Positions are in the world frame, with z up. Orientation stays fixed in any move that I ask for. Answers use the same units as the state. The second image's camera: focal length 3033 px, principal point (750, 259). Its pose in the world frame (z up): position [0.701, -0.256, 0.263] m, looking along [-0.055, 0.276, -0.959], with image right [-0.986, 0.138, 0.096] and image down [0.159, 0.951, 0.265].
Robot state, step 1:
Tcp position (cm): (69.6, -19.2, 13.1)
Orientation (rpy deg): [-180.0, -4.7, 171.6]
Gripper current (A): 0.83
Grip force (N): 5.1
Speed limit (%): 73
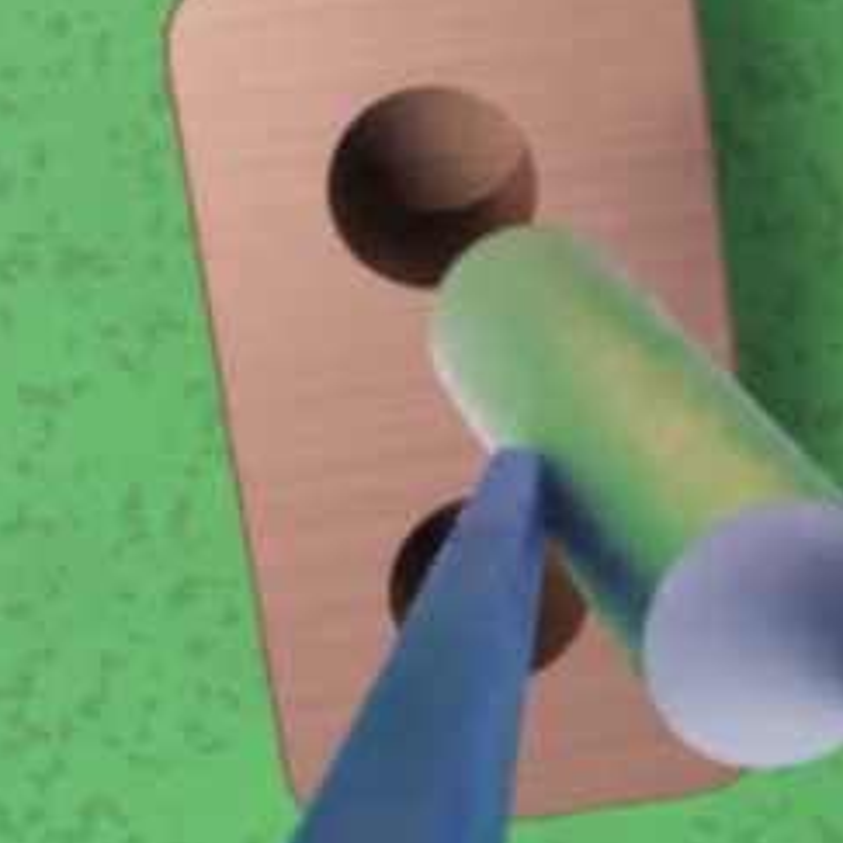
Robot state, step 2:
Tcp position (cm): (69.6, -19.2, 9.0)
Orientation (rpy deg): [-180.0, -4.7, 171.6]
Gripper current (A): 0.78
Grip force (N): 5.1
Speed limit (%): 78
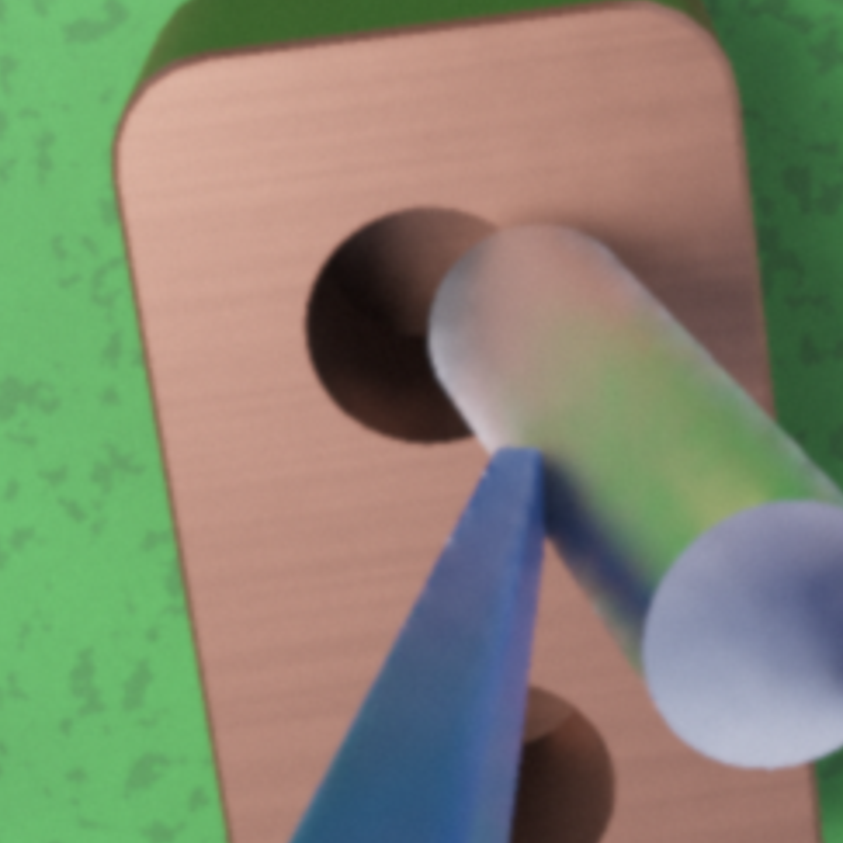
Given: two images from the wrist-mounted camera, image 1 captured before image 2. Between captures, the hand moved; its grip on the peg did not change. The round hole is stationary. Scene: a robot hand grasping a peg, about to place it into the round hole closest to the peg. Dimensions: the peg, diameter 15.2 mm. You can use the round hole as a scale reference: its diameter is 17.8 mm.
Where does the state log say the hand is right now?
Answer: (69.6, -19.2, 9.0)

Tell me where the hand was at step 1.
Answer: (69.6, -19.2, 13.1)
